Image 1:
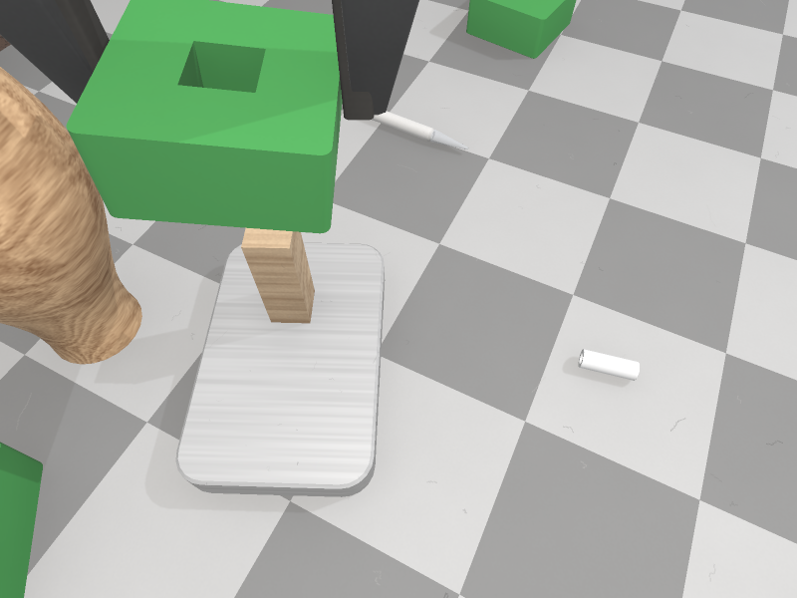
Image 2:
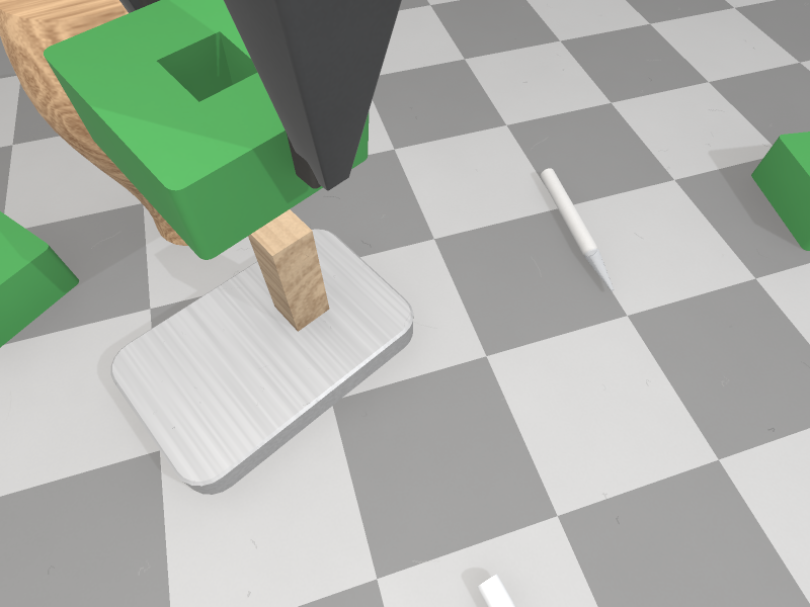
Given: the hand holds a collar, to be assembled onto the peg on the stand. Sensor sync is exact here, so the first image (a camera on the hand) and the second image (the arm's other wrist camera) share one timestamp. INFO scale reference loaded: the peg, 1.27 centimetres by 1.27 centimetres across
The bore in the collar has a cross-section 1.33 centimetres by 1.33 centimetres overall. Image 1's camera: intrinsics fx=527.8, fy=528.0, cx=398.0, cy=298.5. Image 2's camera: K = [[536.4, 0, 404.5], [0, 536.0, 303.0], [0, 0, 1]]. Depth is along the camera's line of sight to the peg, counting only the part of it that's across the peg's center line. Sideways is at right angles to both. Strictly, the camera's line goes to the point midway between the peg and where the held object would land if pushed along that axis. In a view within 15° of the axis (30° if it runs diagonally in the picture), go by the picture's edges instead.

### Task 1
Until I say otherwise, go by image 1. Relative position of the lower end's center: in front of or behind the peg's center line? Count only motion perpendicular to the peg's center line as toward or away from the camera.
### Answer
In front
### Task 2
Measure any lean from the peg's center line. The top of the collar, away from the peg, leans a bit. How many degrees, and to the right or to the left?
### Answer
6° to the right
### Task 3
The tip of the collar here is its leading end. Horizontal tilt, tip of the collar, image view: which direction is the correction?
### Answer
Right
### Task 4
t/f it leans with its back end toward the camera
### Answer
true
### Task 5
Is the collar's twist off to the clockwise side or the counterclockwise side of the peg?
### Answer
counterclockwise
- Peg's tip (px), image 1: (269, 229)
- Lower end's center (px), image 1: (238, 151)
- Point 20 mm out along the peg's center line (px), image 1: (251, 173)
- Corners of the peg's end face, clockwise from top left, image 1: (249, 210), (296, 211), (289, 248), (241, 247)
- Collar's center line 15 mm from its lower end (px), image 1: (227, 91)
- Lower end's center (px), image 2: (232, 146)
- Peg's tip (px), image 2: (278, 229)
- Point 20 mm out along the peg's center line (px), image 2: (261, 172)
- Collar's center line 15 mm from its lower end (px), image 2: (216, 89)
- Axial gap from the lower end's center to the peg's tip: 31.0 mm
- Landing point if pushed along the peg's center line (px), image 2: (264, 240)
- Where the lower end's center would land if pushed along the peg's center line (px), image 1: (268, 243)
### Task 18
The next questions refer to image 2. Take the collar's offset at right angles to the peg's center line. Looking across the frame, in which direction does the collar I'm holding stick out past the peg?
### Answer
To the left.
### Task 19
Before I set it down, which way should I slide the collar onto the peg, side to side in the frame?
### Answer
Right
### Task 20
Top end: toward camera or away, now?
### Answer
toward
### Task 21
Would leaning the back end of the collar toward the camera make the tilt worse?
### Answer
Yes
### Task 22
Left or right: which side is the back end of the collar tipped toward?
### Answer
Right
